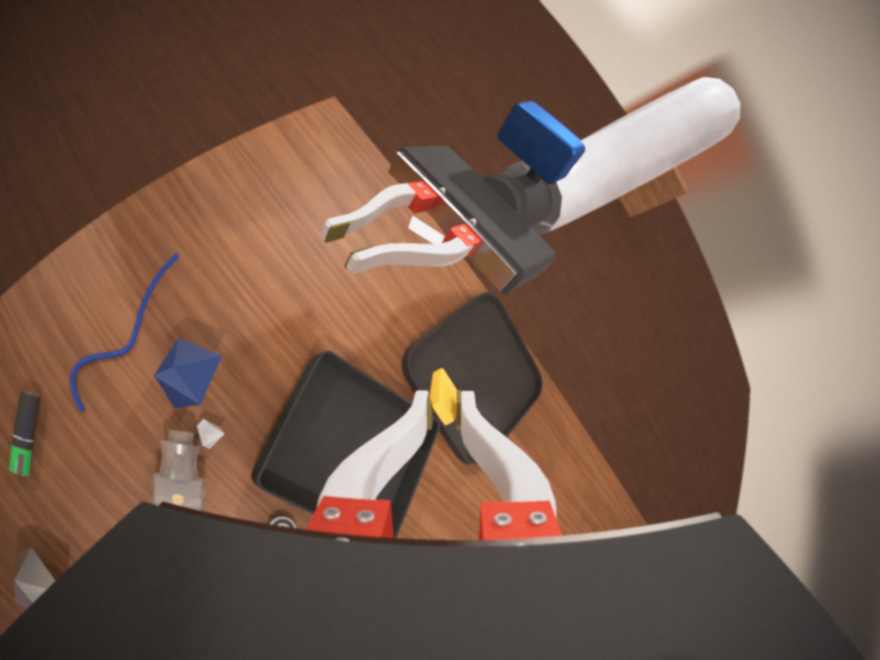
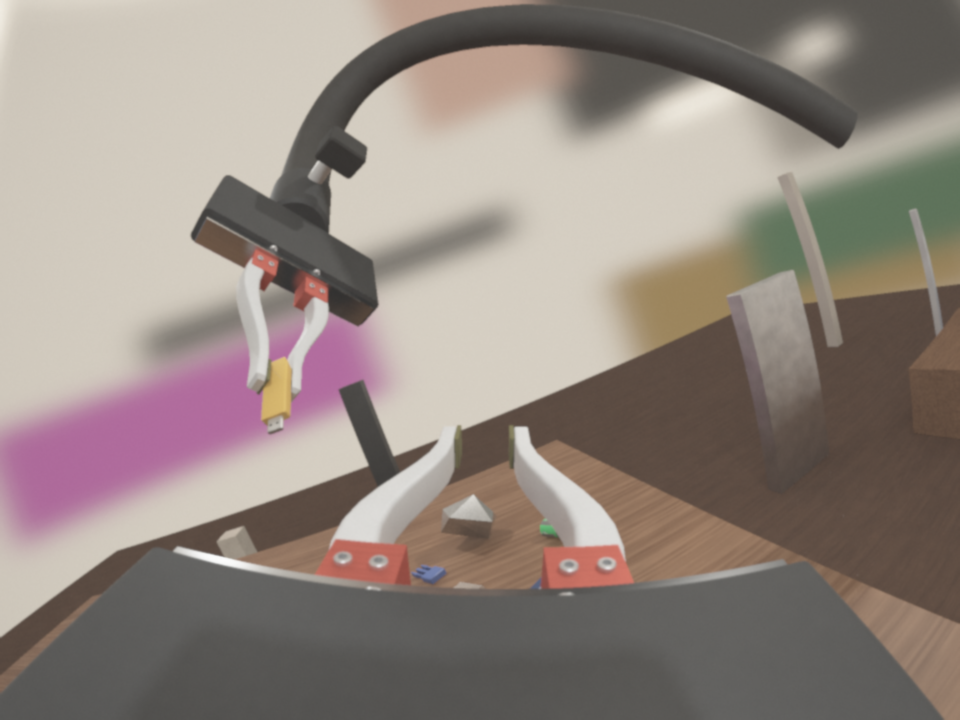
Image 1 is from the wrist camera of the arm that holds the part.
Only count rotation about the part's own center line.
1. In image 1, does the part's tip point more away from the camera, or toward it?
away
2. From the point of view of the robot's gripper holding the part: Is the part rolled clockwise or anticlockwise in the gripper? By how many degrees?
anticlockwise, 31°
